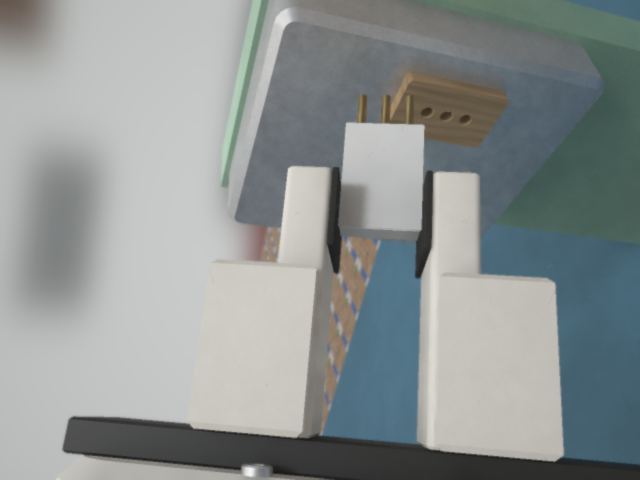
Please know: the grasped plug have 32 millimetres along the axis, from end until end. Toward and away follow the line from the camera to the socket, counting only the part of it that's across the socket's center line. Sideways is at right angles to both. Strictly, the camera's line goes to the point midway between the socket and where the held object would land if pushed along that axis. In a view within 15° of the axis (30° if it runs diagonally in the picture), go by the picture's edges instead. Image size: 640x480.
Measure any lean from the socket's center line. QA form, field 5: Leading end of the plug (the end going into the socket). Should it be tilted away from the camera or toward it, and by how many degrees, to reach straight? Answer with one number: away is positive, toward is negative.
15°
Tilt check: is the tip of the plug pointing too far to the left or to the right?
right
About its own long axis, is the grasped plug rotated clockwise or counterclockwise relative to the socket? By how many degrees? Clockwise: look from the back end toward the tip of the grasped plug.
21° counterclockwise
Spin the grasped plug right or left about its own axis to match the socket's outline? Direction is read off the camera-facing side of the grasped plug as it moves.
Right
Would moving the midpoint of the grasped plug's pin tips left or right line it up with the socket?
Right
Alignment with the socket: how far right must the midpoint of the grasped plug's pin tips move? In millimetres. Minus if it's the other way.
+11.7
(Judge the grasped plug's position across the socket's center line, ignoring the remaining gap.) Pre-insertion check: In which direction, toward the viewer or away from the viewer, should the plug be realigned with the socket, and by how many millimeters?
Away from the viewer, 14.9 mm
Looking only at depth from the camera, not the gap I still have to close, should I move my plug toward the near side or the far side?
Toward the far side.
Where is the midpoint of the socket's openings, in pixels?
[446, 116]
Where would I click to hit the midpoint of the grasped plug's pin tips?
[386, 97]
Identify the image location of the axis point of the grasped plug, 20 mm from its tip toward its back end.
[381, 181]
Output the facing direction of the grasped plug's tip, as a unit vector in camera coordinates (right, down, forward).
[0.08, -0.95, 0.31]
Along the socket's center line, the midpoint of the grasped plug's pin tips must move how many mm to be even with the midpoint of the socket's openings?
4.1 mm
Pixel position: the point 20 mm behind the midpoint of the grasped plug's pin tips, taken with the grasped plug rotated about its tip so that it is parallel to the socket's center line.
[401, 162]
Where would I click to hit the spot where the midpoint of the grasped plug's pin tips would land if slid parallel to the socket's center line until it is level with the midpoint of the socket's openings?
[383, 85]
